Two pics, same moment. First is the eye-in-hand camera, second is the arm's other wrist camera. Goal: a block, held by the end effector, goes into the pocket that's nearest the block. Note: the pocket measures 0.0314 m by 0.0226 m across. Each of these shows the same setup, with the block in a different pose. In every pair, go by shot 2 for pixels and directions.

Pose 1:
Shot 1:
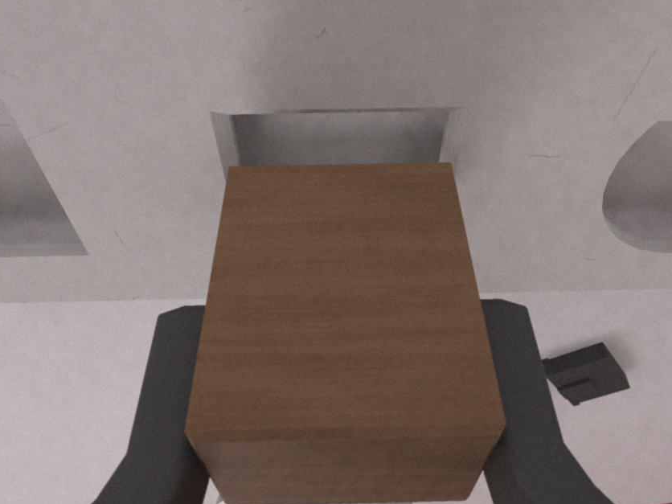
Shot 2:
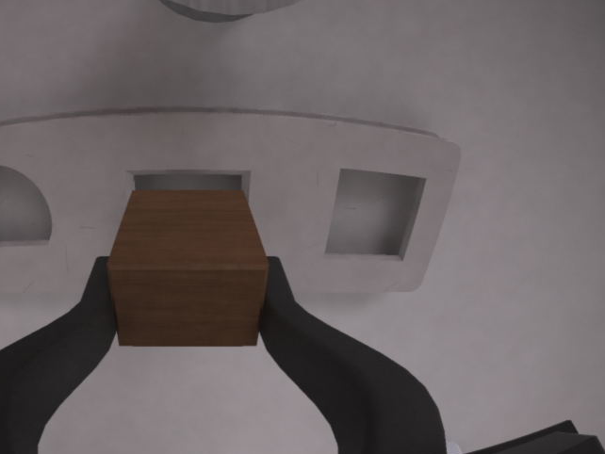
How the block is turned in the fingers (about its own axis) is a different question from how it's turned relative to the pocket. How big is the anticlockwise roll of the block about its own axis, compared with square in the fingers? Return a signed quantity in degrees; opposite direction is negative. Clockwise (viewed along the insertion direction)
0

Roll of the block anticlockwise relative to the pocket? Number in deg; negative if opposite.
0

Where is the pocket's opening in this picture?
(187,212)

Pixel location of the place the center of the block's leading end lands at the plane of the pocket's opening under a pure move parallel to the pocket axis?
(187,212)

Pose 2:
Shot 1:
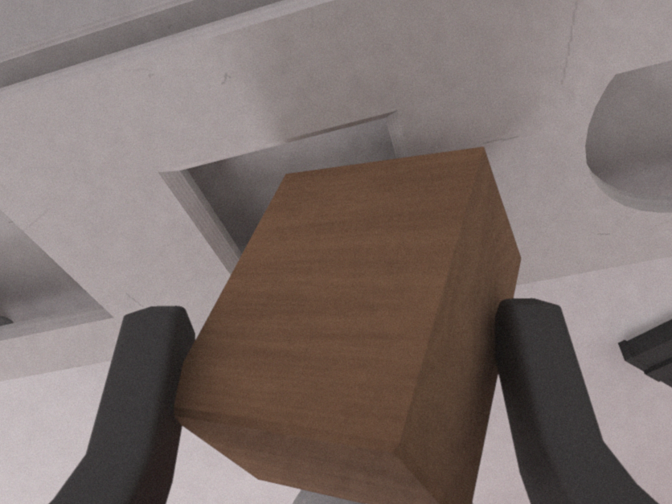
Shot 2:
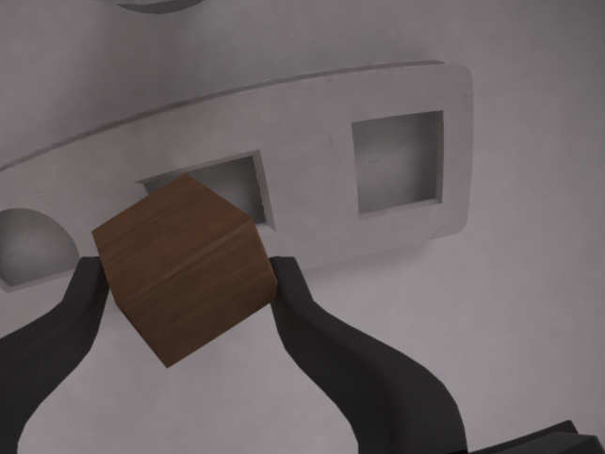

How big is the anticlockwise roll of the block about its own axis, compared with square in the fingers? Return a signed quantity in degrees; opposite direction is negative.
26

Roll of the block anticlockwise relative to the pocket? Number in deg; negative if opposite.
9

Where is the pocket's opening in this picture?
(208,207)

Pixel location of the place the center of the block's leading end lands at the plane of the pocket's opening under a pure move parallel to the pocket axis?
(156,221)
